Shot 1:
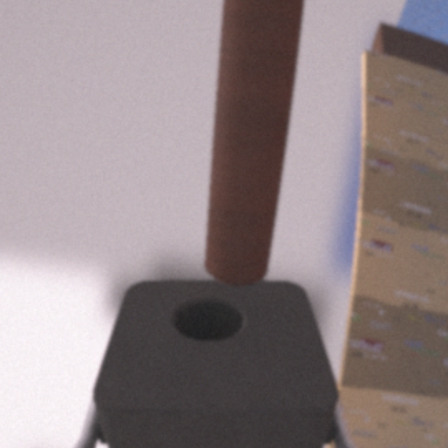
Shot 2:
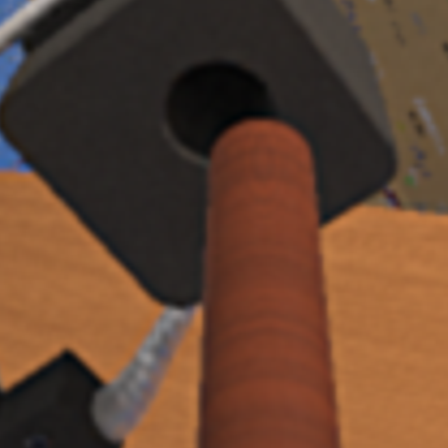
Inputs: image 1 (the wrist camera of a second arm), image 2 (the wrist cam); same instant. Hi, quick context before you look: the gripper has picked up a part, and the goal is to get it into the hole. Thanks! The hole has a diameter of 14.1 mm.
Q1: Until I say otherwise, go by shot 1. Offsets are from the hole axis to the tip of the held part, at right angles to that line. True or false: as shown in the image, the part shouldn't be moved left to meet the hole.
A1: False
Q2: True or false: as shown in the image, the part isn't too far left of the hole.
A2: True
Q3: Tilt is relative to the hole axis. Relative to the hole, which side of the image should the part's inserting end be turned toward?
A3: Right
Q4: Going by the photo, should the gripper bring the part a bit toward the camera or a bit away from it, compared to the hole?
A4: A bit toward the camera, 3.1 mm.
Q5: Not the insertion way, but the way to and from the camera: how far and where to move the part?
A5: 3.1 mm closer to the camera
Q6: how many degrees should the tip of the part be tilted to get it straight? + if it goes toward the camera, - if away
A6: +2°
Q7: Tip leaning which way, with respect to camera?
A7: Away from the camera.
